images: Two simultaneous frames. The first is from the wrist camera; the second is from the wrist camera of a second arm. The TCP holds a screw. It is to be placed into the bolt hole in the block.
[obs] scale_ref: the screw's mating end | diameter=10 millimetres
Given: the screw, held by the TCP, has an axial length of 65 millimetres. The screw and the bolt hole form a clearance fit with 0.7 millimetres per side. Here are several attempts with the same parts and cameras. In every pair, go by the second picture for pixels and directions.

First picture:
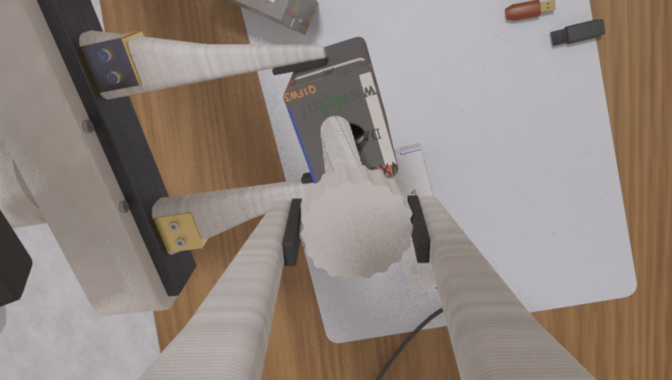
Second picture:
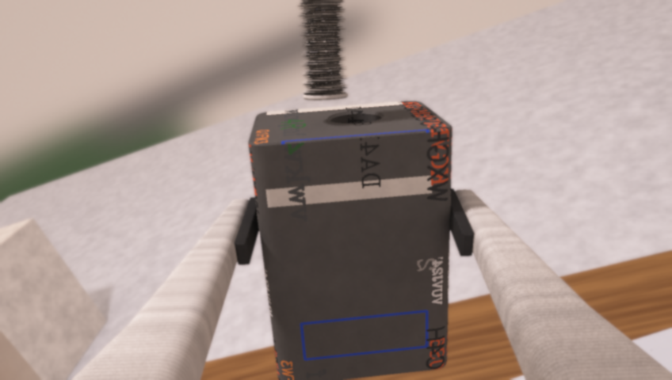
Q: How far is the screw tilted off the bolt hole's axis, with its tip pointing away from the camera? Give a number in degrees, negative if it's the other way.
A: -5
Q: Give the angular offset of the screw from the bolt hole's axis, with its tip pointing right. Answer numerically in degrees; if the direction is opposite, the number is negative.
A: -1
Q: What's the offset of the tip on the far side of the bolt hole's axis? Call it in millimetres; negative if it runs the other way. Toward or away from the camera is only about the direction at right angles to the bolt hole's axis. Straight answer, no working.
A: -3.3
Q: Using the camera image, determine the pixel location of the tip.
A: [325, 98]
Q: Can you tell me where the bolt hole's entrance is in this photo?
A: [355, 116]

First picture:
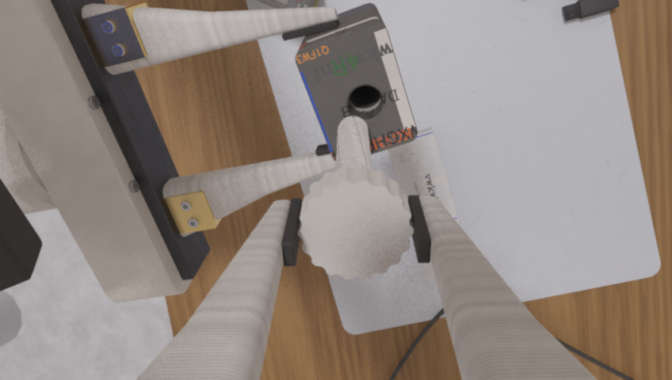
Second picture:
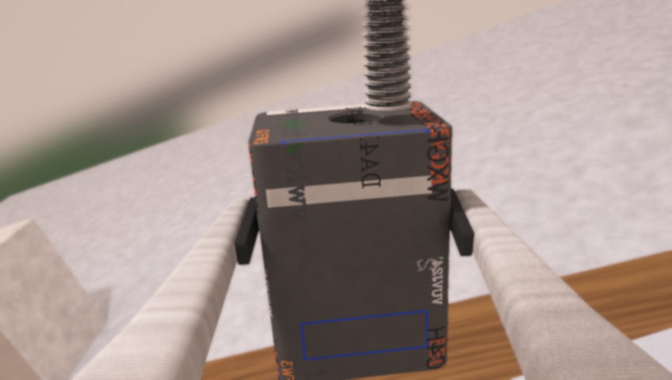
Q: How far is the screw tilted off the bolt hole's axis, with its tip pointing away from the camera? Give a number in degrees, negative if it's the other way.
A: 0
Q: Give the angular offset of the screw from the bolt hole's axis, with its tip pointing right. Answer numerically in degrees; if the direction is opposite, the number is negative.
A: 0
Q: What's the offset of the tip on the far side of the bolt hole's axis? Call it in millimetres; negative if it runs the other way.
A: -5.5
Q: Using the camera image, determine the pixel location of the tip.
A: [388, 107]
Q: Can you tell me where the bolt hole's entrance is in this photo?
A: [355, 116]

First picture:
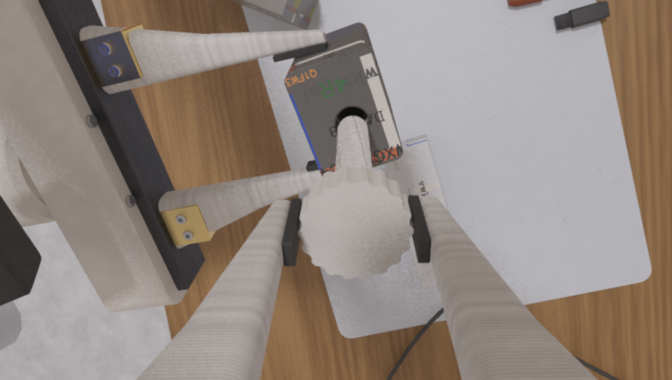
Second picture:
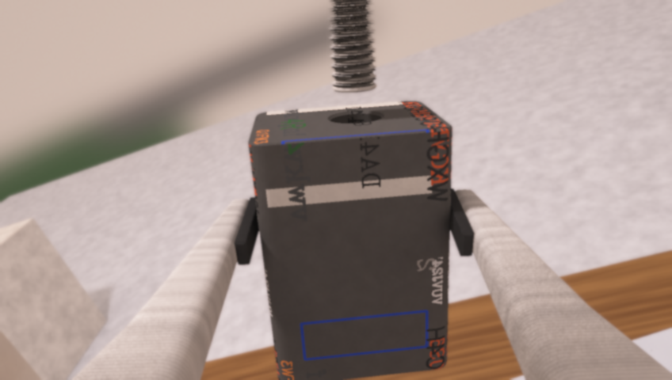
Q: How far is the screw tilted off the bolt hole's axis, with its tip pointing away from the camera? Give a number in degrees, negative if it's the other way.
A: 0
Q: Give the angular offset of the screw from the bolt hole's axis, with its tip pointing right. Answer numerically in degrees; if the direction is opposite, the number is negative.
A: 0
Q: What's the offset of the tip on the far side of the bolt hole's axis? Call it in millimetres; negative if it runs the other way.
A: 0.0
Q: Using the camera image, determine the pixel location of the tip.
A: [354, 88]
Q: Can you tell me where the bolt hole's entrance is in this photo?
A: [355, 116]
